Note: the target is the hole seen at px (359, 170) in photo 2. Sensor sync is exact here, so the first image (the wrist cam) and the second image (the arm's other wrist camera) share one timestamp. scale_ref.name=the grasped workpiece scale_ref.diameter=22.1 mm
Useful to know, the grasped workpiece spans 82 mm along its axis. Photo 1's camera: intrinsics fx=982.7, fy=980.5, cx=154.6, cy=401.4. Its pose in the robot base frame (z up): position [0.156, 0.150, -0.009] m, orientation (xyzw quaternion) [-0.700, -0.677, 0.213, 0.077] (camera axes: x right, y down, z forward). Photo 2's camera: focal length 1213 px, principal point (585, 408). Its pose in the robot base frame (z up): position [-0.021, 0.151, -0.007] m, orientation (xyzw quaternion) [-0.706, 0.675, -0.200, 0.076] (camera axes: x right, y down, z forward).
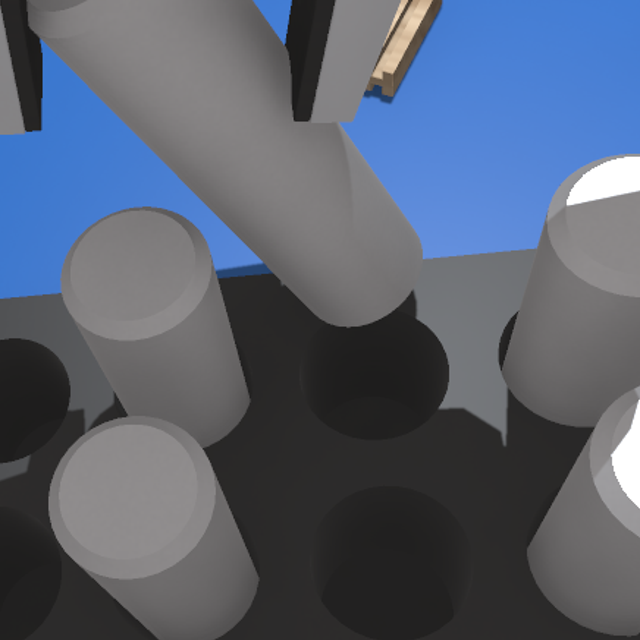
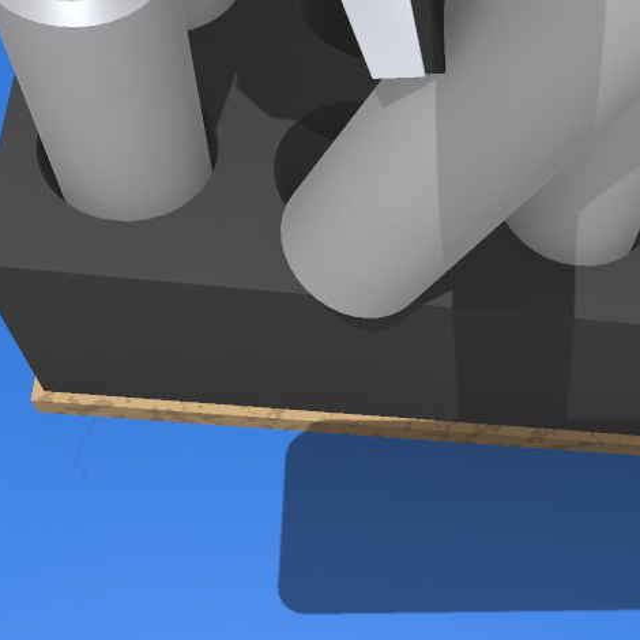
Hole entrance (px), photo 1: (373, 371)
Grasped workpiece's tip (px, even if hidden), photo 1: (365, 274)
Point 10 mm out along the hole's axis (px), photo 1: (373, 346)
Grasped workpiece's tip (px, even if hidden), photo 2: (351, 250)
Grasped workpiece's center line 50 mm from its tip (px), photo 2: (524, 66)
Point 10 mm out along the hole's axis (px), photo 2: (360, 132)
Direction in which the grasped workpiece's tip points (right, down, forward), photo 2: [-0.53, 0.30, 0.79]
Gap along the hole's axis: 4.9 mm
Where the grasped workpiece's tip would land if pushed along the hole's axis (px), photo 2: (351, 267)
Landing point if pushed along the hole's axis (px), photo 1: (365, 288)
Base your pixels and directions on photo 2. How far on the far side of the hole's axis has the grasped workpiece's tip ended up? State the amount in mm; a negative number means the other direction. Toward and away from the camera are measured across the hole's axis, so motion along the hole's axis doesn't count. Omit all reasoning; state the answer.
-16.6
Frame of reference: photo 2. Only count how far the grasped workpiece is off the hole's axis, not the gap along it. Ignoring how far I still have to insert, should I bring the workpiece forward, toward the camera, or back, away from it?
I should bring it back.
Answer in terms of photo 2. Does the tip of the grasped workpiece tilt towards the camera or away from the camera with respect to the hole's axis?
Away
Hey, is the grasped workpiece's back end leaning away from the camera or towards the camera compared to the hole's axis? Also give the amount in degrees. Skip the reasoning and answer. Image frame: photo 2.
Towards, 3°
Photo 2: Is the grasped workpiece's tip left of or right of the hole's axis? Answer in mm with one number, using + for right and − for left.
-1.0
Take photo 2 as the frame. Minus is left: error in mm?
-1.0 mm
